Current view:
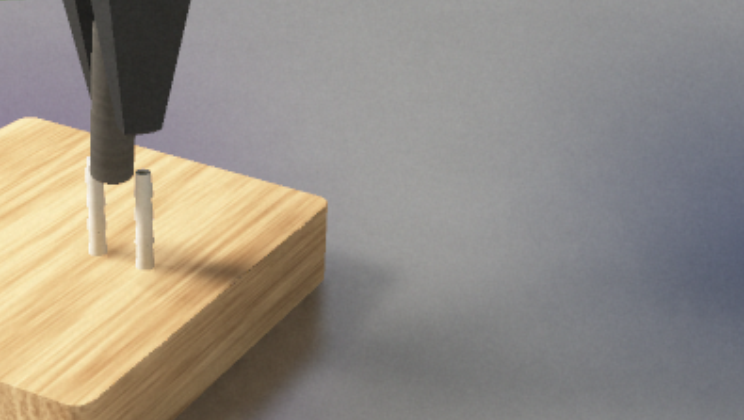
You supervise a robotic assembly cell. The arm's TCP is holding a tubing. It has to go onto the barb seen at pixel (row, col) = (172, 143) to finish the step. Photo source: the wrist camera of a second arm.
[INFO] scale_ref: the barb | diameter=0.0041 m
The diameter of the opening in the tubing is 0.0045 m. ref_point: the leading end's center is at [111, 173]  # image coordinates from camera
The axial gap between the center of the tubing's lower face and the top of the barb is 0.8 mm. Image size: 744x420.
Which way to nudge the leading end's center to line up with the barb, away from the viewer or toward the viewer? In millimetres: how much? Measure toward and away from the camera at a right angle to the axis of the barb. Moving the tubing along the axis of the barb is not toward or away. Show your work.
Leading end at [111, 173], barb at [143, 172]
Gap along the axis ≈ 0.8 mm
Pushed straight on, it lands at [111, 176]
Its miss has a component of 3.8 px toward the viewer
Scale that way ≈ 2.13 px/mm
Offset = 3.8 / 2.13 = 1.8 mm
Answer: Away, 1.8 mm
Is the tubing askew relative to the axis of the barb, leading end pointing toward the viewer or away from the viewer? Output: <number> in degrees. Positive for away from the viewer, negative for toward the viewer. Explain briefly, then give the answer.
If it were straight, the tubing would be seen about 64° from end-on
It's seen about 55° from end-on
Its back end leans 64 - 55 = 9° toward the viewer, so its leading end points away from the viewer
Answer: +9
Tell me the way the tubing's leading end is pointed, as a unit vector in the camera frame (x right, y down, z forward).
[-0.18, 0.80, 0.57]
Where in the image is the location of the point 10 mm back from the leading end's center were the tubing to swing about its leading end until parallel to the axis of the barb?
[110, 129]
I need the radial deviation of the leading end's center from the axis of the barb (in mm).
6.6 mm
